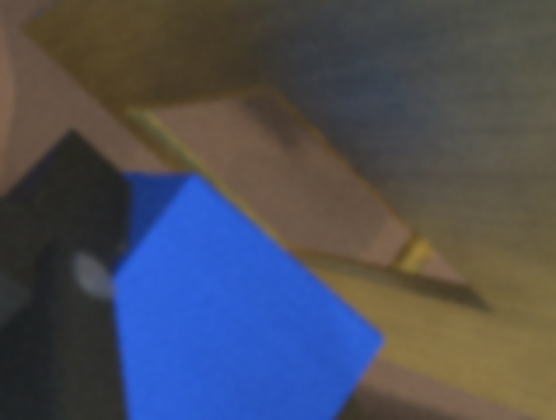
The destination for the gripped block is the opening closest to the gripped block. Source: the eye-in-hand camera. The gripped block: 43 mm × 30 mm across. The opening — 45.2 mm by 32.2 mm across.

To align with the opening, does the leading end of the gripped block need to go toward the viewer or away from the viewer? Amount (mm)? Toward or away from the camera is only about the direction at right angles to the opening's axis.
6 mm toward

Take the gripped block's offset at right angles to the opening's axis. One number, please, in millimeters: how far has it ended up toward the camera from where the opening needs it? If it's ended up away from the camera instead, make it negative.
-6 mm

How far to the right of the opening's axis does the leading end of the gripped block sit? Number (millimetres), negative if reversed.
-2

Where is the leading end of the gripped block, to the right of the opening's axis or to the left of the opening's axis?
Left

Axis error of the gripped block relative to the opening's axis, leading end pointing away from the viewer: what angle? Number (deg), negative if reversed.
-1

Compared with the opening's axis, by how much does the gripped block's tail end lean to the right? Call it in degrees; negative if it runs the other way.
2

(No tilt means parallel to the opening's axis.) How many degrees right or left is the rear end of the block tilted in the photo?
2° right.

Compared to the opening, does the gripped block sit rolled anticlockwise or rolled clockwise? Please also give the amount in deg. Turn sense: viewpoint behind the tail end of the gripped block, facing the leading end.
1° anticlockwise

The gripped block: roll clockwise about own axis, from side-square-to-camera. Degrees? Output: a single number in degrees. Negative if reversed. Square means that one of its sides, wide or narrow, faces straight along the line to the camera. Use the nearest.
21

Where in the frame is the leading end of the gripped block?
(219, 240)

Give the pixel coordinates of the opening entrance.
(278, 193)

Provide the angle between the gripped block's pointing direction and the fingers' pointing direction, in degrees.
63

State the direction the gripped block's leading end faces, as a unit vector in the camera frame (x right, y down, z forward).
[0.60, -0.77, 0.22]

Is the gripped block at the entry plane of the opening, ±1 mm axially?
No

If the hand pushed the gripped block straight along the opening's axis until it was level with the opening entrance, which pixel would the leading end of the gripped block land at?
(258, 192)

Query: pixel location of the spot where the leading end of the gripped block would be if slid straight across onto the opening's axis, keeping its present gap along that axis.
(238, 244)
